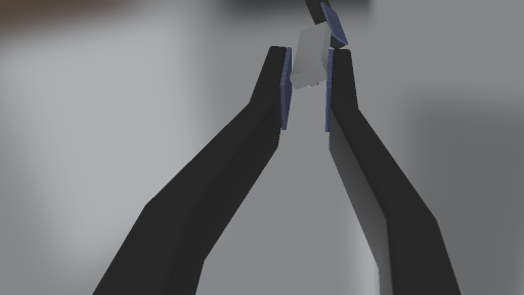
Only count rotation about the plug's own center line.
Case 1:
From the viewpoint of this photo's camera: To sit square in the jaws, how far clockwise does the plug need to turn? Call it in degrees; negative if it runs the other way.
25
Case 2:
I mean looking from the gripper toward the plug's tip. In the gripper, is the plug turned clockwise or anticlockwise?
anticlockwise
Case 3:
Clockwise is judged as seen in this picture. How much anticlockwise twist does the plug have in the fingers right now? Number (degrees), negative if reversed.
25
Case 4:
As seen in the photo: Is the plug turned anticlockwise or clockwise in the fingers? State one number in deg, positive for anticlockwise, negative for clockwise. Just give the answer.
25
